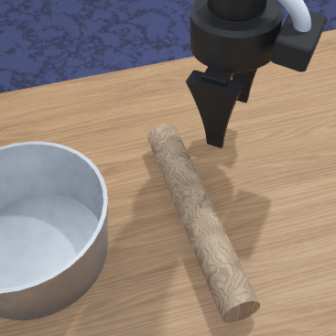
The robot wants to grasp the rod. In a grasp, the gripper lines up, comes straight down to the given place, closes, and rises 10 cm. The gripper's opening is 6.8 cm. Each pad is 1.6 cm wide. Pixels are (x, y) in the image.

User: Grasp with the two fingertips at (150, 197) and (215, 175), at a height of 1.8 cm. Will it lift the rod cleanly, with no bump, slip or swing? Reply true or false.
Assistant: true
